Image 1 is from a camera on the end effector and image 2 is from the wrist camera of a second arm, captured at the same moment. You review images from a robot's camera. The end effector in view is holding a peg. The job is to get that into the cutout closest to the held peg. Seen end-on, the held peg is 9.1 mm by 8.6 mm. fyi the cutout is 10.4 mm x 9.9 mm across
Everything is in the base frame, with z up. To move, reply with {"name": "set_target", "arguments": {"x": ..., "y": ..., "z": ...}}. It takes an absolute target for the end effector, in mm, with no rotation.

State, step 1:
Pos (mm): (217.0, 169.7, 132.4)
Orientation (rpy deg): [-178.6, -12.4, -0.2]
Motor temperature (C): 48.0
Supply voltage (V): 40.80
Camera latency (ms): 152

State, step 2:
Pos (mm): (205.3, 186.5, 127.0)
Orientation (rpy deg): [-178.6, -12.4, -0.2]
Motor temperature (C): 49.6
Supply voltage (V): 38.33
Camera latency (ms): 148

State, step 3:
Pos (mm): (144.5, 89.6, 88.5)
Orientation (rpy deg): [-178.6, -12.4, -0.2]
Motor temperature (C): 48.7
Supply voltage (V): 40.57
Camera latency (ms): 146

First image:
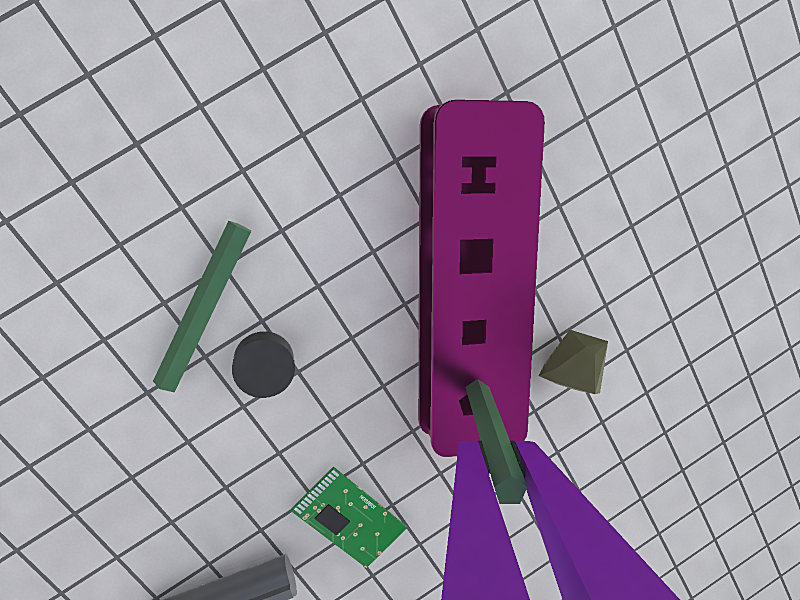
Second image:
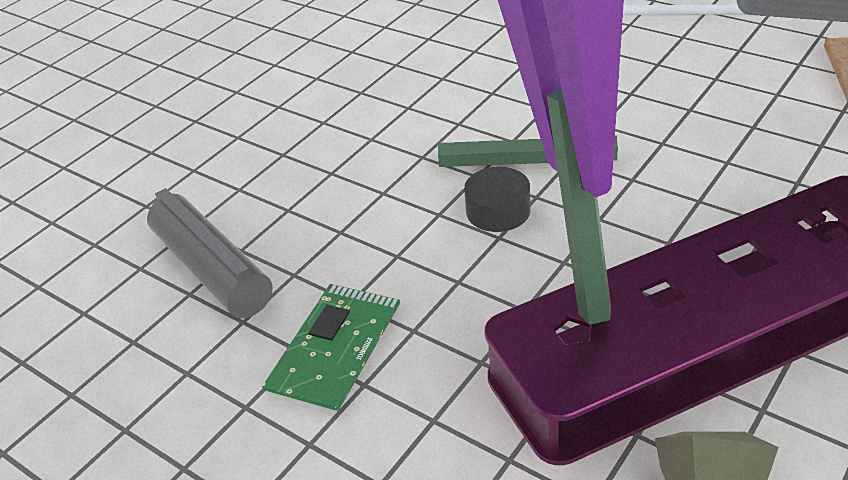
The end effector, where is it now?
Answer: (144.5, 89.6, 88.5)
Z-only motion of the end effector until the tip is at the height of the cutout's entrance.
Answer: {"name": "set_target", "arguments": {"x": 144.5, "y": 89.6, "z": 85.1}}
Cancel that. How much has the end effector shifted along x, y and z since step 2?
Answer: (-60.8, -96.9, -38.5)
